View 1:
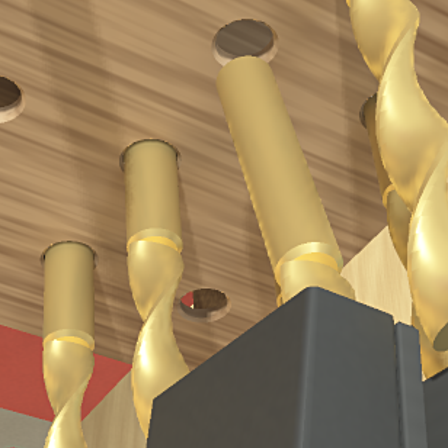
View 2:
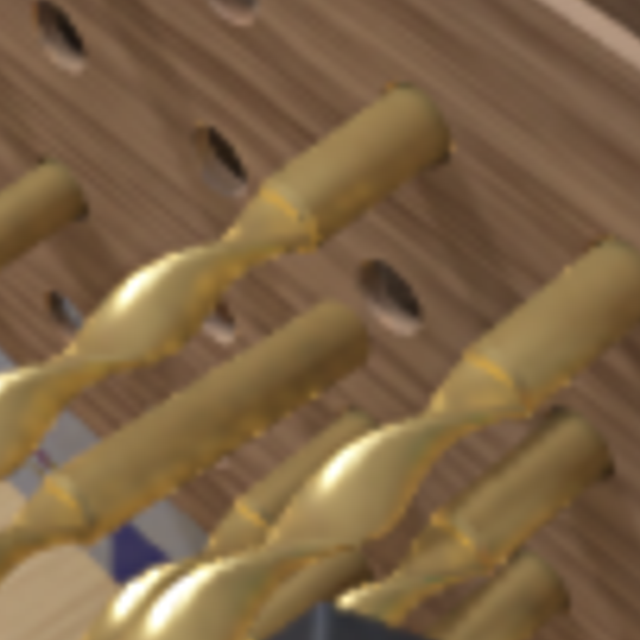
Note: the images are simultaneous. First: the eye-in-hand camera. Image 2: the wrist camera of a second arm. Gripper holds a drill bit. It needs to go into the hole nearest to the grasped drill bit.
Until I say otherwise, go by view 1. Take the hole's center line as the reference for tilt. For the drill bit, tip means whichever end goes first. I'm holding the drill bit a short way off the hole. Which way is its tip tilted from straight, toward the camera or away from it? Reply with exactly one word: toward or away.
away
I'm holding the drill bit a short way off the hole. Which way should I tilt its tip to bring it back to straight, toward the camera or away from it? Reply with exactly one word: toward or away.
toward
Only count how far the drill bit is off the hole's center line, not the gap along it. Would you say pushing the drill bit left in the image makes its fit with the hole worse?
Yes
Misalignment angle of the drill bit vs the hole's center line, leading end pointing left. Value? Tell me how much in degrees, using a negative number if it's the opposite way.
7
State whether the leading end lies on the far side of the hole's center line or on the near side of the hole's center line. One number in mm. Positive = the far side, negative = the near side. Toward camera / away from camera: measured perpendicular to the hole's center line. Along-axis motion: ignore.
0.4
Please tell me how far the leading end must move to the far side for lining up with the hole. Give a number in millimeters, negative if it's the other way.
-0.4
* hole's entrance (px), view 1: (245,45)
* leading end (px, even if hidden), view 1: (243,77)
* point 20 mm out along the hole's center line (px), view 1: (263,180)
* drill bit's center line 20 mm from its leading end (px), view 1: (284,196)
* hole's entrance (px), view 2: (389,297)
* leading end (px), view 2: (346,331)
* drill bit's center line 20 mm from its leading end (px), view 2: (169,446)
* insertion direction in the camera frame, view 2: [0.73, -0.56, 0.40]
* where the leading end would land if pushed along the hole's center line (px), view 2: (386,301)
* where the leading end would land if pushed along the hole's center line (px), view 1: (240,49)
